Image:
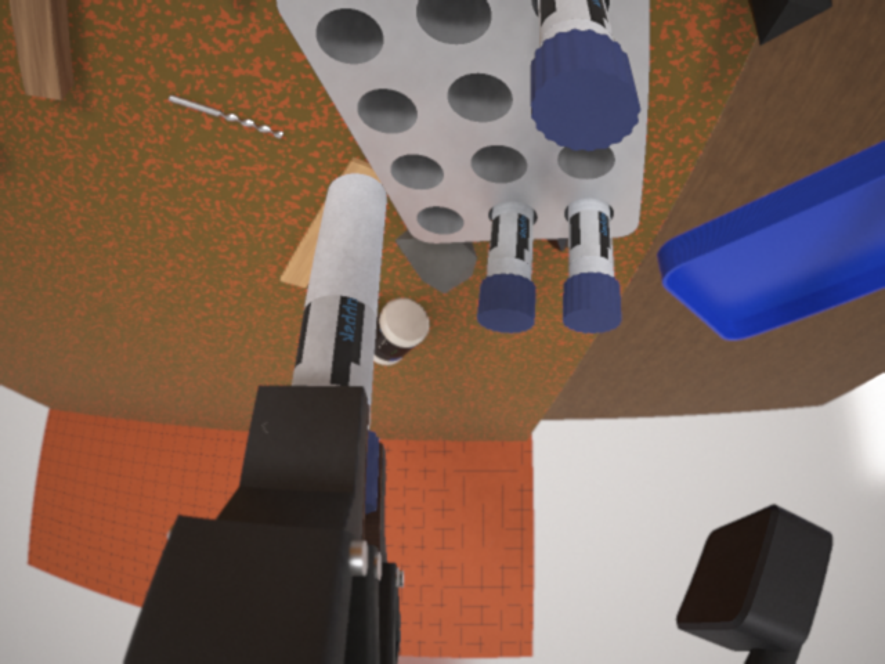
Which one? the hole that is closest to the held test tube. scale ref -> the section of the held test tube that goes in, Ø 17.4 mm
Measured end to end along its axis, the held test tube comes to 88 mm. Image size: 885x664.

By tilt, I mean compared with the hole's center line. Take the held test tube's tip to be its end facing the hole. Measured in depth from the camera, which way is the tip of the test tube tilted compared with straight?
Away from the camera

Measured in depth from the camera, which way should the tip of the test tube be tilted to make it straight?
Toward the camera

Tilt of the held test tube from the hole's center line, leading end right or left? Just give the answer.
left

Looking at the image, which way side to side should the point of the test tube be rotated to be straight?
Right

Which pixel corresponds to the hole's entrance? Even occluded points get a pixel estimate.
[387, 112]

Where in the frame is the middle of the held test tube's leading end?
[357, 194]

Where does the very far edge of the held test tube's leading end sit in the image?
[352, 212]

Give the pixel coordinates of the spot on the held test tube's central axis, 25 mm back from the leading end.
[347, 257]

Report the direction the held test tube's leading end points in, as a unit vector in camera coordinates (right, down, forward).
[-0.01, -0.85, 0.53]

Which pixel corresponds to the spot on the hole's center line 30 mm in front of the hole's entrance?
[368, 176]

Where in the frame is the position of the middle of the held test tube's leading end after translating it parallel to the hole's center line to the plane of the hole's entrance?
[382, 110]

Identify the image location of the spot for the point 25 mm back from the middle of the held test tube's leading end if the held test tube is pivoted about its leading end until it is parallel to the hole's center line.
[337, 266]
